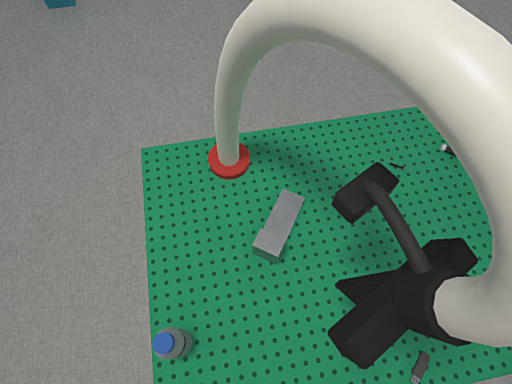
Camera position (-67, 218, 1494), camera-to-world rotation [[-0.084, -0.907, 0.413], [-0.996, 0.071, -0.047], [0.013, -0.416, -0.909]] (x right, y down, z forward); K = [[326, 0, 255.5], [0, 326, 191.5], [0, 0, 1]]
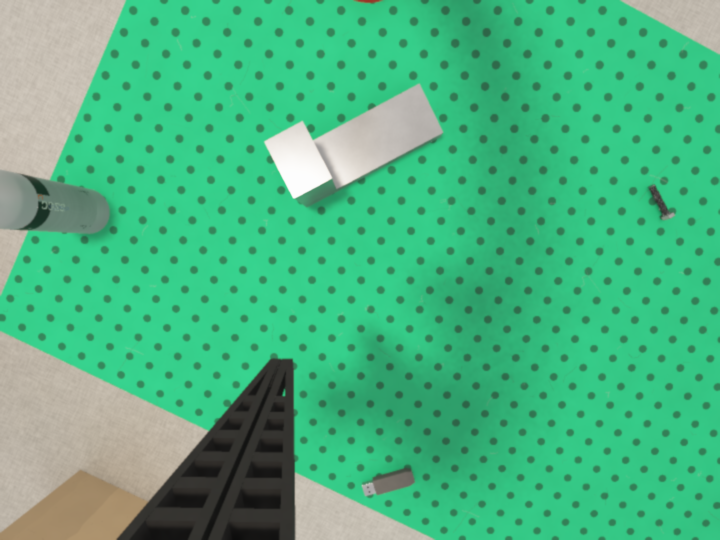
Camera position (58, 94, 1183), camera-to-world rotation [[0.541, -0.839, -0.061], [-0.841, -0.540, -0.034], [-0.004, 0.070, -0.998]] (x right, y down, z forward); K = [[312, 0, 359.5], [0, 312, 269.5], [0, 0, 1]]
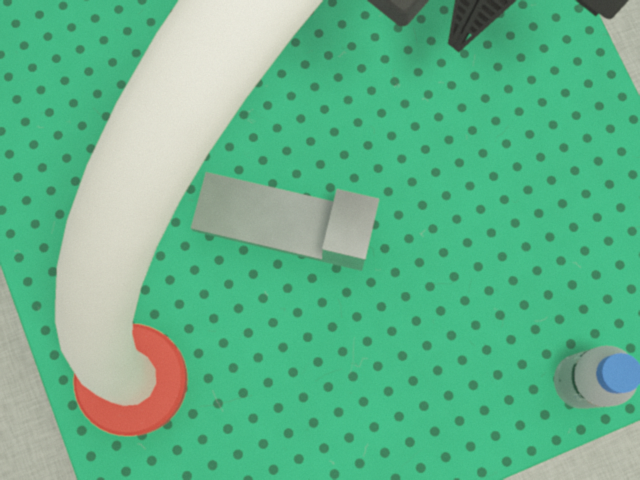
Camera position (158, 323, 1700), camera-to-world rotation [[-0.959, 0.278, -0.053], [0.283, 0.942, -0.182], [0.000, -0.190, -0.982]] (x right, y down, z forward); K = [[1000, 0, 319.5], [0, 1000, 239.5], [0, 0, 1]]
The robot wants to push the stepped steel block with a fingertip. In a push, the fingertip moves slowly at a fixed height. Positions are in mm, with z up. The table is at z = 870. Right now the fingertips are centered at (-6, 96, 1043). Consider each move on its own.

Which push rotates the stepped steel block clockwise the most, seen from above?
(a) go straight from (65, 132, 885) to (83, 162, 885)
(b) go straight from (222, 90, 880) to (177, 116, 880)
(a)

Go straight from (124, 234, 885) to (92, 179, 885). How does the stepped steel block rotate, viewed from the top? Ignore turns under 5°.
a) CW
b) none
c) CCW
c

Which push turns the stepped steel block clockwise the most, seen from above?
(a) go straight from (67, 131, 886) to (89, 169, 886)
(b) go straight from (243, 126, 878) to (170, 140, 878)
(a)

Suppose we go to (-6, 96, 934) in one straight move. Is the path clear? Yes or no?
Yes

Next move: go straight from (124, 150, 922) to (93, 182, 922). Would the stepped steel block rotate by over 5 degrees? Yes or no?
No

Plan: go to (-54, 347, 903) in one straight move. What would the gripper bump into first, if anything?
The bottle

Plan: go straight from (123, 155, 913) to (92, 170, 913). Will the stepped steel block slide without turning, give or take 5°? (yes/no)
yes

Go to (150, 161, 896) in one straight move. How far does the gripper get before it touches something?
All the way

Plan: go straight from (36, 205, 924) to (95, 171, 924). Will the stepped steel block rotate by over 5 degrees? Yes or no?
No

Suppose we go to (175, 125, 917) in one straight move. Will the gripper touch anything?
No
